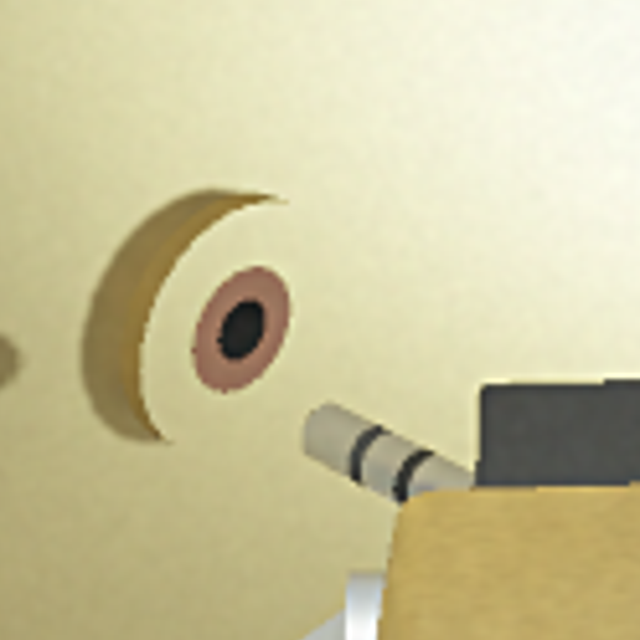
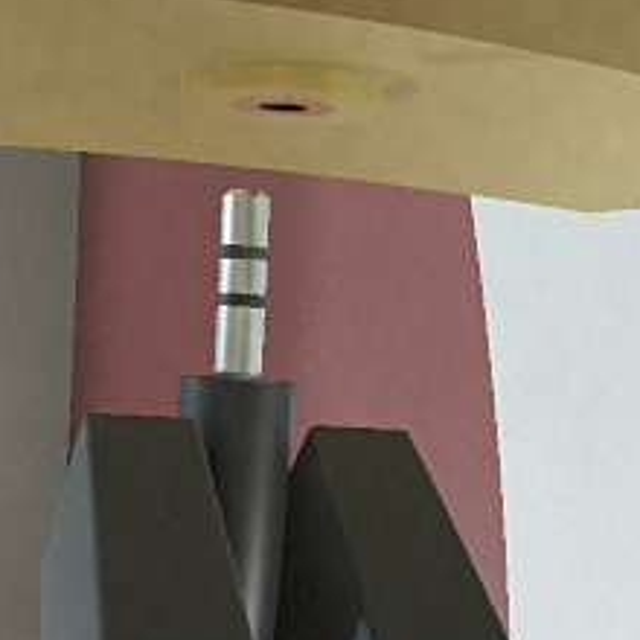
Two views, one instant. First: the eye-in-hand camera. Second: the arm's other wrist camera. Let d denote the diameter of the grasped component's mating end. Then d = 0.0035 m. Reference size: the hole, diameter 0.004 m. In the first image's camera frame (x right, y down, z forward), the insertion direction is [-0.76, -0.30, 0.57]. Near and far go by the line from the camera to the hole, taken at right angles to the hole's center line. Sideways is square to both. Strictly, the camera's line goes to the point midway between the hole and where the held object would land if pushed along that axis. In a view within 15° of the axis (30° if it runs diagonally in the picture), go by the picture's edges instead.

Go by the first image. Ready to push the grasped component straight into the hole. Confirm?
Not yet. Move the grasped component 3.1 mm toward the top of the picture and 1.5 mm toward the viewer. Then guide it straight in.
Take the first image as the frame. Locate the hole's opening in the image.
(242, 329)
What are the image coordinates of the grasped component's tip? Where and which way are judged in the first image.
(315, 427)
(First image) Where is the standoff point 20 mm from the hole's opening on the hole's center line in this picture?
(501, 456)
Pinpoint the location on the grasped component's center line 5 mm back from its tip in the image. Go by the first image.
(379, 459)
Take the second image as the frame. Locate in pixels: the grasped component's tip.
(246, 190)
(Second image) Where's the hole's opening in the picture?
(282, 107)
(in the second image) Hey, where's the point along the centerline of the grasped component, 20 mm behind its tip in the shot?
(231, 459)
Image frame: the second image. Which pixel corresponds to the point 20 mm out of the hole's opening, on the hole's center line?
(272, 368)
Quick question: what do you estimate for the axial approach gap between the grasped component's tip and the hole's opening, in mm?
6.9 mm
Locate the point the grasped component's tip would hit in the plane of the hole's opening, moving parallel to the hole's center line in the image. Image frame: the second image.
(248, 99)
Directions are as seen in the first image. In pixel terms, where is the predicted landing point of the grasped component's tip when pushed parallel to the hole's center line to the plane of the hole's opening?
(232, 384)
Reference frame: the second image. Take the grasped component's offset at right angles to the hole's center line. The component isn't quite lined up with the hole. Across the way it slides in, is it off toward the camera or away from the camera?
toward
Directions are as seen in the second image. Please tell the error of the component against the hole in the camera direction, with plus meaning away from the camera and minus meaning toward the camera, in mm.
-2.3 mm
